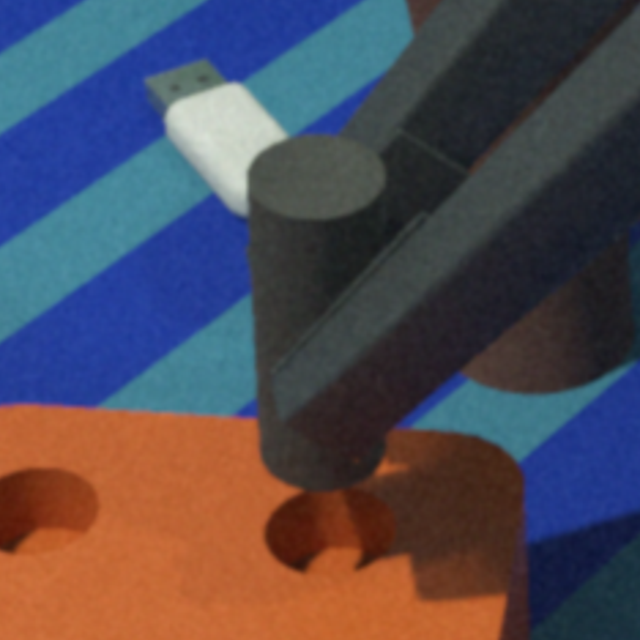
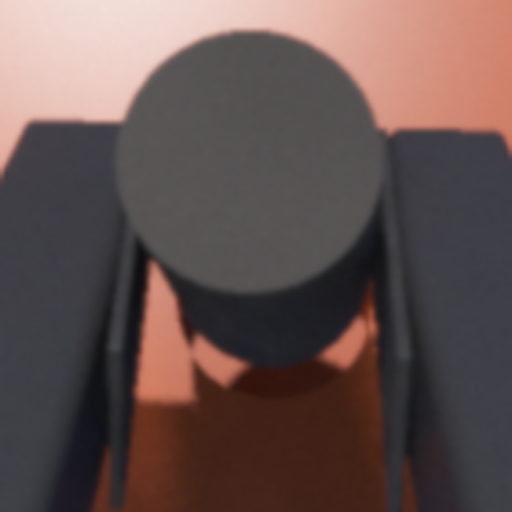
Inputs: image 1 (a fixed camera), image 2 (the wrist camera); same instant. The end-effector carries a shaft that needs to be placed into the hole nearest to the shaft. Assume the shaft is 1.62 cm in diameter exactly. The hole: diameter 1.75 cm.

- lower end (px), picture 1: (322,448)
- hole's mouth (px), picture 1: (330,530)
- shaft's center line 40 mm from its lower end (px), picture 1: (316,197)
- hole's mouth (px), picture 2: (274,298)
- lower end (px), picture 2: (271,266)
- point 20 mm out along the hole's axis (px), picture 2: (276,252)
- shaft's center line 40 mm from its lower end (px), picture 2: (250,168)
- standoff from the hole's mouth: 14 mm
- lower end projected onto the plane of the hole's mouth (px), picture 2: (270,298)
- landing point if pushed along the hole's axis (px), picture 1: (330,532)
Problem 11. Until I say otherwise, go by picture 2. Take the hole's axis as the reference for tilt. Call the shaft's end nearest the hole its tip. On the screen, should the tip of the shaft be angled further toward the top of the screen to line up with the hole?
No
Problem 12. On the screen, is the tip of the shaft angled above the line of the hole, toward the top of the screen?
Yes
